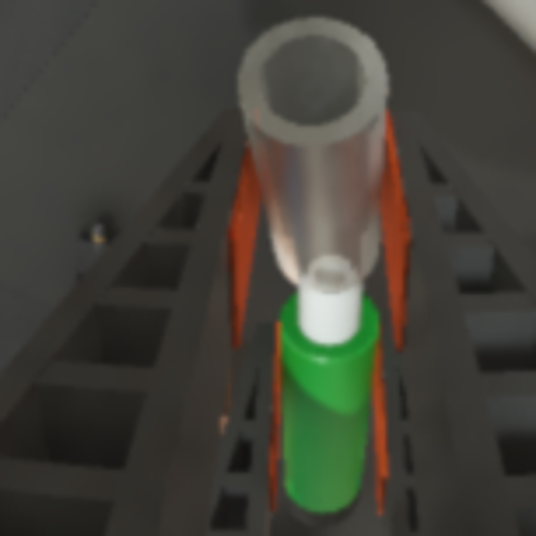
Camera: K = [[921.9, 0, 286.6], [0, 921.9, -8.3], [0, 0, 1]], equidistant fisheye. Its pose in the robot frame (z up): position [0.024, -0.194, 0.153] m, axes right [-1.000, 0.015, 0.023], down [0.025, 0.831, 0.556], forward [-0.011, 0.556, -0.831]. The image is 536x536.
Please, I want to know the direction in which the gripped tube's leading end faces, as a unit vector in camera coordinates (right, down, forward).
[0.07, 0.59, 0.80]
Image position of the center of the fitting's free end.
[331, 274]
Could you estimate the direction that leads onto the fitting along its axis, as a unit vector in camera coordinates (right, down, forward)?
[0.01, 0.82, 0.58]
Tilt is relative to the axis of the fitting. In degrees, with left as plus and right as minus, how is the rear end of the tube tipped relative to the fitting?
+2°
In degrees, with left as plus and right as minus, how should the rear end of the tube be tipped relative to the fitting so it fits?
-2°
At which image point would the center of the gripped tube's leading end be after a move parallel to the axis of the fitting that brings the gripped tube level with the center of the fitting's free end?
[325, 302]
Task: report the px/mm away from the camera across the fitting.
4.5
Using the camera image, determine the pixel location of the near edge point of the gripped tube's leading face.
[326, 293]
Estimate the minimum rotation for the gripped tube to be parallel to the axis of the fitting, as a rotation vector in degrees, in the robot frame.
[18, 0, -4]
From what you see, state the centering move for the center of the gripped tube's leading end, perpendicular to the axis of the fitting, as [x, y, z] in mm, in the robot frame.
[-1.2, -0.2, -5.9]
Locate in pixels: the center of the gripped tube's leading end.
[327, 245]
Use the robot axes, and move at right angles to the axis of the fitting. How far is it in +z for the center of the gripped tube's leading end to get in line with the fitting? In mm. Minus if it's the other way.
-5.9
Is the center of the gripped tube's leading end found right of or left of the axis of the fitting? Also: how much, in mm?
left, 0.8 mm
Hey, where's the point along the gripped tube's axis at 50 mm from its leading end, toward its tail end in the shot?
[312, 85]
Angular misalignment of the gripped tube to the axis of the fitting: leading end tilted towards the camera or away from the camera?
away
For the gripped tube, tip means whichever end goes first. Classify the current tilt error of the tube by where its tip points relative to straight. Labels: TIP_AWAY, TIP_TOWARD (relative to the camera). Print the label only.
TIP_AWAY
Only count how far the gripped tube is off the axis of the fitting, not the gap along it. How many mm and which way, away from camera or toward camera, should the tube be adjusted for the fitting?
6.0 mm away from the camera.
